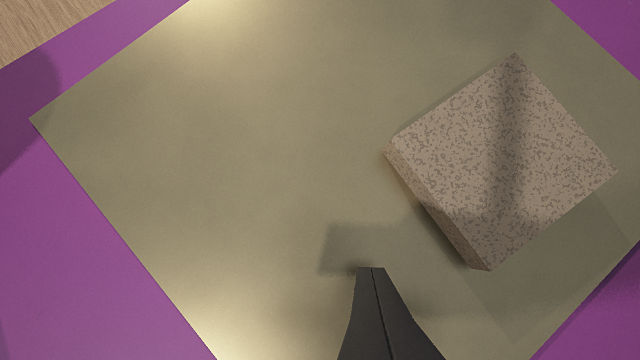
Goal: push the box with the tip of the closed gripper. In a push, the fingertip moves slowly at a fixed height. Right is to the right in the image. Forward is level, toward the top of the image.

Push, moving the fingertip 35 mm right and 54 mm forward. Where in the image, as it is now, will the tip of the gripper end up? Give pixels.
(432, 166)

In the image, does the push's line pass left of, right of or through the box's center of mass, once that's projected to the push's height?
Left of it

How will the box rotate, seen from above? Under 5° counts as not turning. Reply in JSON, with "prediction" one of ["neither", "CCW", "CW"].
{"prediction": "CW"}
